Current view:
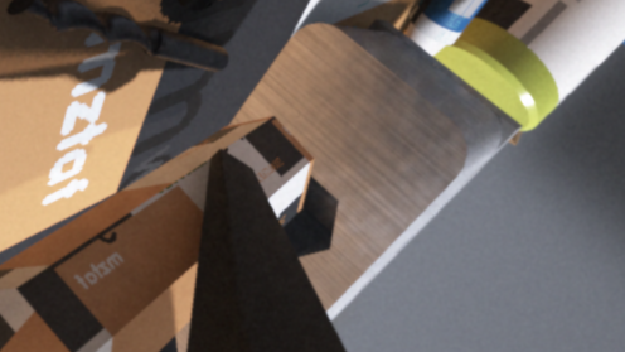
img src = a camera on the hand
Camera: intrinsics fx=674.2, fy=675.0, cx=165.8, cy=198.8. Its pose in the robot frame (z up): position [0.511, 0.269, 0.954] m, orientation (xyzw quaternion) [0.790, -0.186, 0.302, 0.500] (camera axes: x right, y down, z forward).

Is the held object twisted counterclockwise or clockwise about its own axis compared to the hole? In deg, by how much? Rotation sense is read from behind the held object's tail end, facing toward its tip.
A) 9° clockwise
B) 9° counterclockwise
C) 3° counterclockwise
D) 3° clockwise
A
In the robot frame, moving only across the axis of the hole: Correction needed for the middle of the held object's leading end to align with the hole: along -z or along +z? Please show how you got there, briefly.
Move toward the bottom of the picture ≈ 11.6 mm, along [-0.31, -0.35, 0.88]
Move to the far side ≈ 13.2 mm, along [-0.58, -0.66, -0.47]
z: 11.6 × 0.88 + 13.2 × -0.47 = 4.0 mm
Answer: +z
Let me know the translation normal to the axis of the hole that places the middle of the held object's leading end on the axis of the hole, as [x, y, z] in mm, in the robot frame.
[-11.3, -12.9, 4.0]
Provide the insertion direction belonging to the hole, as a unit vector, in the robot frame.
[0.75, -0.66, 0.00]
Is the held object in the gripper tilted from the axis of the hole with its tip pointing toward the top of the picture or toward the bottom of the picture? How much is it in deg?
up, 11°
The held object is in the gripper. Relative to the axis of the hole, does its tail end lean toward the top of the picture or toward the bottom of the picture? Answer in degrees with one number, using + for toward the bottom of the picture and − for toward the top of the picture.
11
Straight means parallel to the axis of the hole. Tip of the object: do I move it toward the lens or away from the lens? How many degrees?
Away from the lens, 4°
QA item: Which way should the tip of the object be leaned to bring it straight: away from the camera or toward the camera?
The tip should be leaned 4° away from the camera.
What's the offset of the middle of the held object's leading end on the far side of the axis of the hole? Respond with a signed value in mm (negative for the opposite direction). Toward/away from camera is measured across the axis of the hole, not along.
-13.2
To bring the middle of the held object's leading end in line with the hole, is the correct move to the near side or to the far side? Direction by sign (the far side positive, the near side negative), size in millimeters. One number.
13.2
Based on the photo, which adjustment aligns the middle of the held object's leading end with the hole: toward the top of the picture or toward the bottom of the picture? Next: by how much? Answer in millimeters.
down, 11.6 mm
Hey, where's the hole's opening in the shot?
(293,214)
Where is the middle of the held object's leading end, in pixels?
(262,167)
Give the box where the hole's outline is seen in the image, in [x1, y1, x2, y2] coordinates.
[253, 168, 337, 259]
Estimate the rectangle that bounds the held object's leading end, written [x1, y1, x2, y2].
[217, 117, 312, 214]
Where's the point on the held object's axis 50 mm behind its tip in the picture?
(104,291)
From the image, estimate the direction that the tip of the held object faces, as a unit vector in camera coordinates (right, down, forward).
[0.53, -0.37, 0.76]
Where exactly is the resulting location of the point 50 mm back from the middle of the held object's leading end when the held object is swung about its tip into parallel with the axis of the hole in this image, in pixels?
(93,214)
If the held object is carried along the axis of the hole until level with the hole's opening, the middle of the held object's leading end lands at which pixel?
(325,149)
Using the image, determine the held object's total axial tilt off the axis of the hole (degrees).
12°
